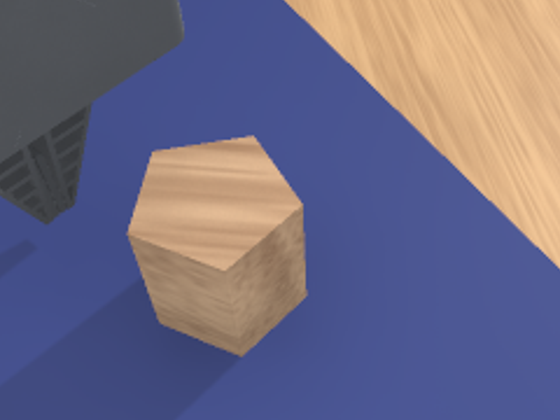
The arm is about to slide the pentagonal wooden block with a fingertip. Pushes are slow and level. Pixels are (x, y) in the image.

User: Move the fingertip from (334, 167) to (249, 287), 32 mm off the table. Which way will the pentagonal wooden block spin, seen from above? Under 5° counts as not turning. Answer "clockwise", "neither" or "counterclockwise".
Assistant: clockwise

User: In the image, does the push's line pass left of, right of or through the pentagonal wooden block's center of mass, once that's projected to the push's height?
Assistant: Right of it

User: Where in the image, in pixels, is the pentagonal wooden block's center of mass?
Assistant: (222, 247)

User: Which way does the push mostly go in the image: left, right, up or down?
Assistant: down
